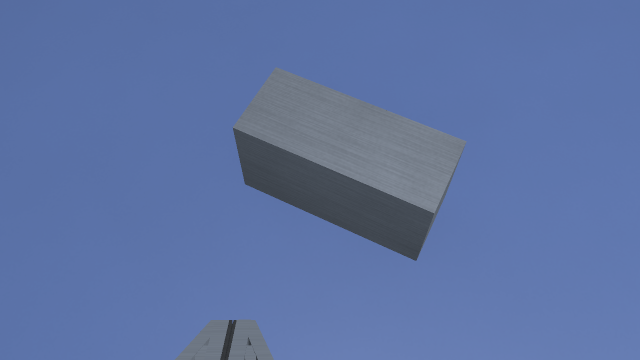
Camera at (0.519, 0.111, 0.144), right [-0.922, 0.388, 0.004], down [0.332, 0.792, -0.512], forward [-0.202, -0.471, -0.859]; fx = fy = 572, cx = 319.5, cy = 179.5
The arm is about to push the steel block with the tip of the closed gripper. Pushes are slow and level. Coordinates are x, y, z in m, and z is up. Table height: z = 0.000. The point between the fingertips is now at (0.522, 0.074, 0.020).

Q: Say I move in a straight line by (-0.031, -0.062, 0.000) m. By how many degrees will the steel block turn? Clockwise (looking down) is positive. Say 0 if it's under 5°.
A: 37

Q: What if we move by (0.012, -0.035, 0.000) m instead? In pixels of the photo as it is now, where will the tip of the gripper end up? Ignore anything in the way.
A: (138, 229)
